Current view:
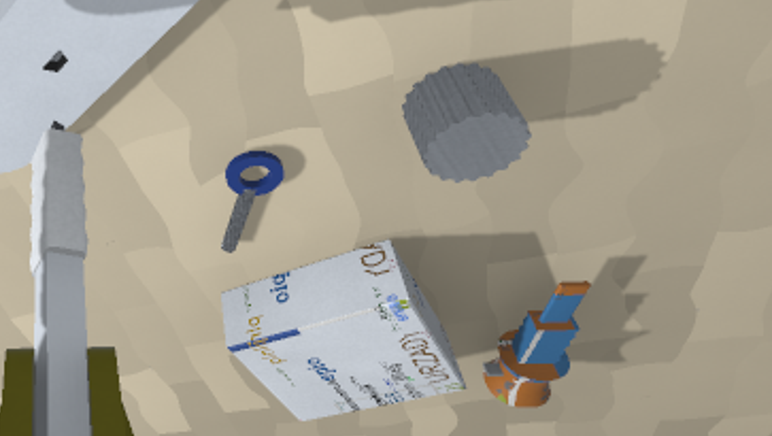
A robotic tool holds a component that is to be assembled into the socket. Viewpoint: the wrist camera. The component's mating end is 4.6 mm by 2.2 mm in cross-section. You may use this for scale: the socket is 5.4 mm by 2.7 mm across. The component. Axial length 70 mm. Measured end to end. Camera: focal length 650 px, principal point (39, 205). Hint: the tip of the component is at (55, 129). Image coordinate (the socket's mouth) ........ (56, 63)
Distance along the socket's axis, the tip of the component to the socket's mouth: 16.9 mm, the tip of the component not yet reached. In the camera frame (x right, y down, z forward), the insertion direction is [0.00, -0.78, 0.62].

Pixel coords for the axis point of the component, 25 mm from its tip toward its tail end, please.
(58, 245)
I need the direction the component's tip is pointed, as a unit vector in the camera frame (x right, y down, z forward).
[0.00, -0.79, 0.62]
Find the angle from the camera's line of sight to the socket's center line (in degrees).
39.2
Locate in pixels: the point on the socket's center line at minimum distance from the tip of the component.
(58, 124)
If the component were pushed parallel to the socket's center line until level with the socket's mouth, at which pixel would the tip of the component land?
(54, 68)
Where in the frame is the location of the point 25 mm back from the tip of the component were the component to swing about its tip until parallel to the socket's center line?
(58, 244)
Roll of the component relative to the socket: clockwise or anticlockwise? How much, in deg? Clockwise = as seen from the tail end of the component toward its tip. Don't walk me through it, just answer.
18.6° anticlockwise
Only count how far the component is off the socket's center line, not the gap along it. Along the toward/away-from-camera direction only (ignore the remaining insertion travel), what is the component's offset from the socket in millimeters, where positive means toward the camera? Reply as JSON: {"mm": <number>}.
{"mm": -1.3}
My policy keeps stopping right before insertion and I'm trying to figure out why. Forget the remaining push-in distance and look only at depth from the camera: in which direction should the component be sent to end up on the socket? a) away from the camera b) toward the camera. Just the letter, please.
b
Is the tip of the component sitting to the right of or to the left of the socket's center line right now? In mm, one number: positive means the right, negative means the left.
-0.5
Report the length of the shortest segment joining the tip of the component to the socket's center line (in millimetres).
1.3
